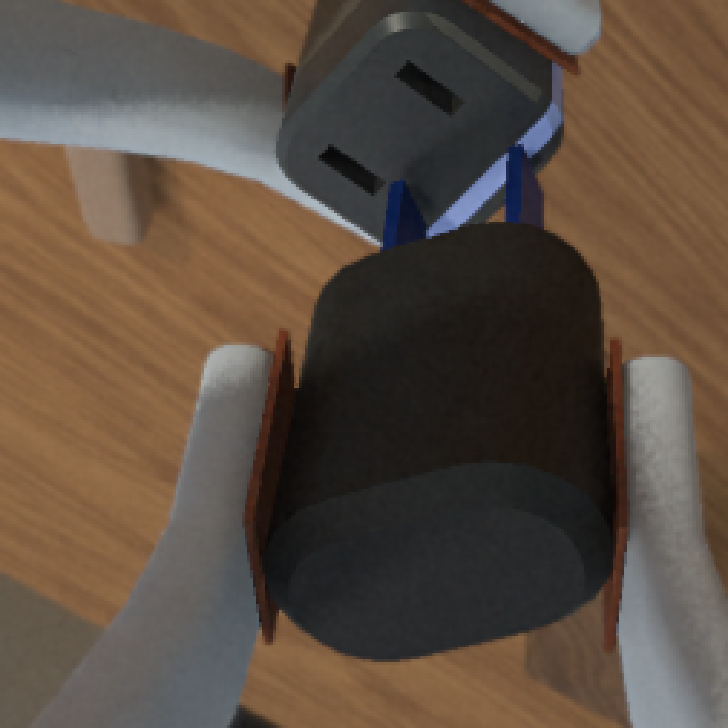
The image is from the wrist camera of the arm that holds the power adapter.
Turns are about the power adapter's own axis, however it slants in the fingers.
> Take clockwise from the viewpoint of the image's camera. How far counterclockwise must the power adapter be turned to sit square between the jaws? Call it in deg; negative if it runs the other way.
-22

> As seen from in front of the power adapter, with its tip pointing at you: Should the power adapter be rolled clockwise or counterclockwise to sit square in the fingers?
counterclockwise

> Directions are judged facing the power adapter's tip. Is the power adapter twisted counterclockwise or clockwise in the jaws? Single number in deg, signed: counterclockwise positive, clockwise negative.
-22
